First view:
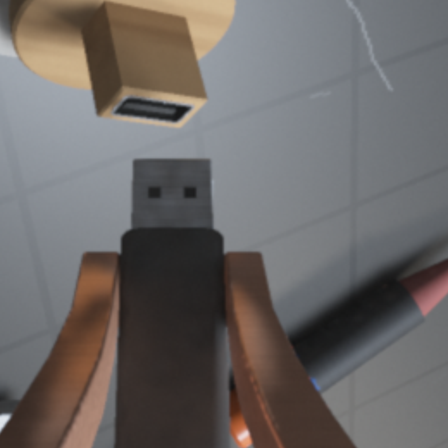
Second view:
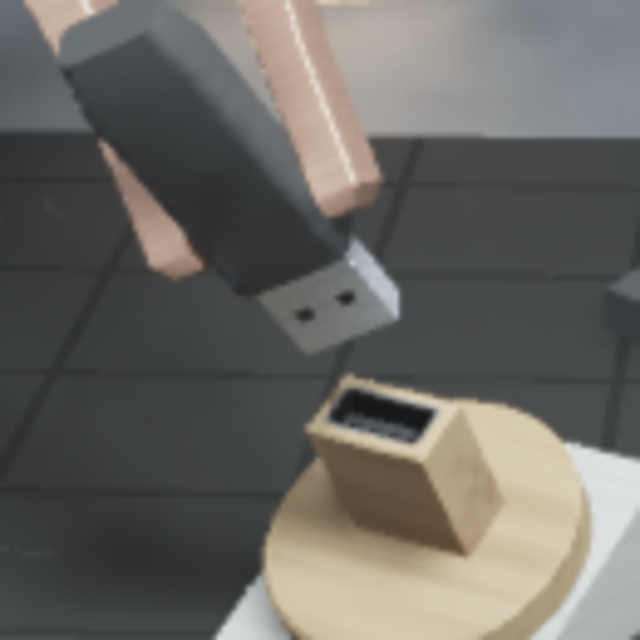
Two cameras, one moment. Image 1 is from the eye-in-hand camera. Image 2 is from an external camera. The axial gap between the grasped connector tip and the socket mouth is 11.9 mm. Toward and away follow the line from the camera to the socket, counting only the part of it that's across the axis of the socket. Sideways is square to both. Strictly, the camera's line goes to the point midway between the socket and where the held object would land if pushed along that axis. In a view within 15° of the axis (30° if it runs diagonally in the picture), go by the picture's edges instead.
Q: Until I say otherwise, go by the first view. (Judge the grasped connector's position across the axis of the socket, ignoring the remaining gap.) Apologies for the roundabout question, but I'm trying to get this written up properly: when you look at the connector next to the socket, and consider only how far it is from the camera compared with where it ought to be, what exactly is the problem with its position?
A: It's too close to the camera

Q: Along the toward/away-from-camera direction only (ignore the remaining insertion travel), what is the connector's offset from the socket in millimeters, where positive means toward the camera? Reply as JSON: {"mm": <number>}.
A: {"mm": 2.8}

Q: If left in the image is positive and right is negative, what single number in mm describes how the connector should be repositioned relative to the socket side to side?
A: +1.0 mm

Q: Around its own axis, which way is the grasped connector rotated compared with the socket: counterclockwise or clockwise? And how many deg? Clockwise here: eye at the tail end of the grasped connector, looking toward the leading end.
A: Counterclockwise, 32 degrees

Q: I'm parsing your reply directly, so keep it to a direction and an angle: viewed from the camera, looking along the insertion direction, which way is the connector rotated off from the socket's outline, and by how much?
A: counterclockwise 32°

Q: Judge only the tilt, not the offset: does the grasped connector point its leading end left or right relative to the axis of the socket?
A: Right

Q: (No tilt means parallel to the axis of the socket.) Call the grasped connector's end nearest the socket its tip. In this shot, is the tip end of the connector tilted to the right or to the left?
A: It's tilted to the right.
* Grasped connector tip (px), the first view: (172, 164)
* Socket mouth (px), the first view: (153, 109)
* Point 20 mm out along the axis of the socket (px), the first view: (178, 221)
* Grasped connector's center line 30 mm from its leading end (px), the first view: (172, 362)
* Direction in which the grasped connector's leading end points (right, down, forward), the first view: [0.00, -0.83, 0.56]
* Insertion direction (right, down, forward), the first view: [-0.20, -0.81, 0.55]
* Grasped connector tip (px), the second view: (353, 324)
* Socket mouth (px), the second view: (381, 415)
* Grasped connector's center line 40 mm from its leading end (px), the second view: (148, 79)
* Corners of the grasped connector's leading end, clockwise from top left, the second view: (306, 328), (399, 291), (400, 320), (306, 357)
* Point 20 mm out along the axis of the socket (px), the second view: (321, 293)
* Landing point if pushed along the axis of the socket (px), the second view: (387, 396)
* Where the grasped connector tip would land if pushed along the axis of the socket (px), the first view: (157, 99)
